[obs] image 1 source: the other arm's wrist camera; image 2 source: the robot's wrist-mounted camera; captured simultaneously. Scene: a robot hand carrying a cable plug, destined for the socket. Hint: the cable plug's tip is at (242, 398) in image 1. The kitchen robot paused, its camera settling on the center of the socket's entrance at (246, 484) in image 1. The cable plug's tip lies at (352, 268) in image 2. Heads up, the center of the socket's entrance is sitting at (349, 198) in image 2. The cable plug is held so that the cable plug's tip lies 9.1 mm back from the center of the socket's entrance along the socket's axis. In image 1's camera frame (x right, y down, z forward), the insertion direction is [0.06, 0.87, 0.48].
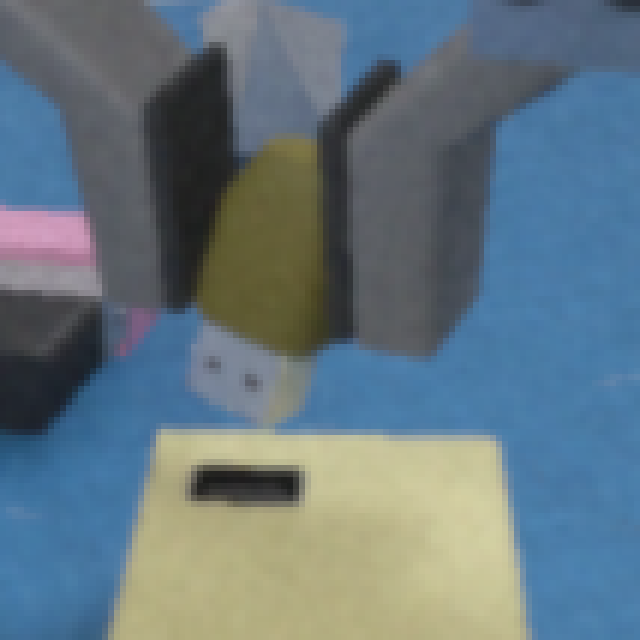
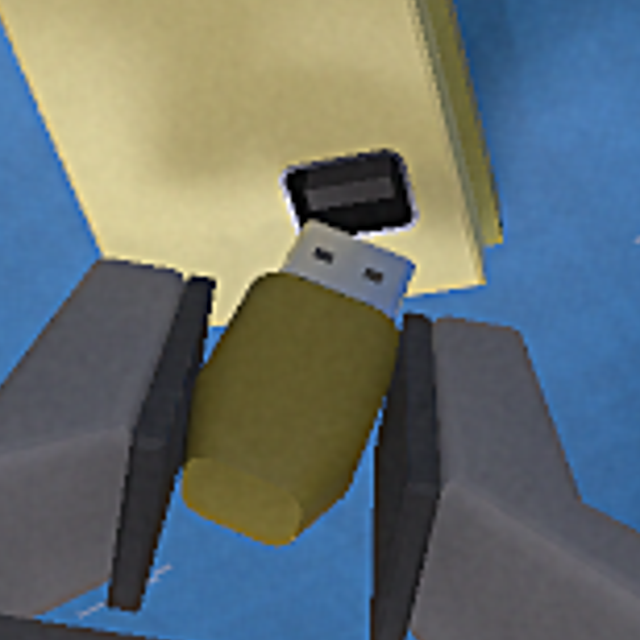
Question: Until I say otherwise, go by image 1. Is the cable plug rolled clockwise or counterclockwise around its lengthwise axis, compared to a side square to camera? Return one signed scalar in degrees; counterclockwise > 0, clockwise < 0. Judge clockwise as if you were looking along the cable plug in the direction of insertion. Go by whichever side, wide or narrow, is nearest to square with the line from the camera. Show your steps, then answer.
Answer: Across its tip, its midline runs from (200, 376) to (286, 420)
Square to the camera, that would run from (193, 383) to (292, 412)
So it's rolled about 24° clockwise
Answer: -24
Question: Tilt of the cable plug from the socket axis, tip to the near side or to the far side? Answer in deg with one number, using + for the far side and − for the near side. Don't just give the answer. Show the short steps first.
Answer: If it were straight, the cable plug would be seen about 66° from end-on
It's seen about 66° from end-on
Its back end leans 66 - 66 = 0°
Answer: 0
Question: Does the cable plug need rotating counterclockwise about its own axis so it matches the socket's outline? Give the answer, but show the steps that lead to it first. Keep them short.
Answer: Across its tip, its midline runs from (200, 376) to (286, 420)
Matched to the socket, that would run from (193, 385) to (292, 411)
So it's rolled about 28° clockwise
Answer: yes
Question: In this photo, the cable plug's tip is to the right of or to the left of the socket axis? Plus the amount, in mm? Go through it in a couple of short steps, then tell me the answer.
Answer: Tip at (242, 398), socket at (246, 484)
Gap along the axis ≈ 9.1 mm
Pushed straight in, it lands at (241, 478)
Its miss has a component of 5.3 px left
Scale that way ≈ 9.65 px/mm
Offset = 5.3 / 9.65 = 0.5 mm
Answer: 0.5 mm left
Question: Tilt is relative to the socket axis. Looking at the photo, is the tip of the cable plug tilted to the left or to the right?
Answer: To the left.
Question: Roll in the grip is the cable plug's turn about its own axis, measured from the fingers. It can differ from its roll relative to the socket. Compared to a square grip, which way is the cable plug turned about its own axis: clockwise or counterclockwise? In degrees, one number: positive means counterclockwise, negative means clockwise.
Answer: -3
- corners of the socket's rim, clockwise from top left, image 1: (196, 465), (302, 468), (299, 505), (189, 501)
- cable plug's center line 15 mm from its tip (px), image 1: (283, 262)
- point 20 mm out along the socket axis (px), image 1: (249, 302)
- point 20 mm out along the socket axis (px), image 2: (332, 340)
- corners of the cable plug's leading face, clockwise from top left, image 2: (307, 215), (418, 259), (396, 319), (290, 276)
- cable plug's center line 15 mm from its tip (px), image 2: (293, 390)
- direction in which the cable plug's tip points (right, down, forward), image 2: [0.29, -0.50, 0.82]
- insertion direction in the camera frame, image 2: [0.05, -0.47, 0.88]
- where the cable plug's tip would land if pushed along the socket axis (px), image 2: (359, 208)
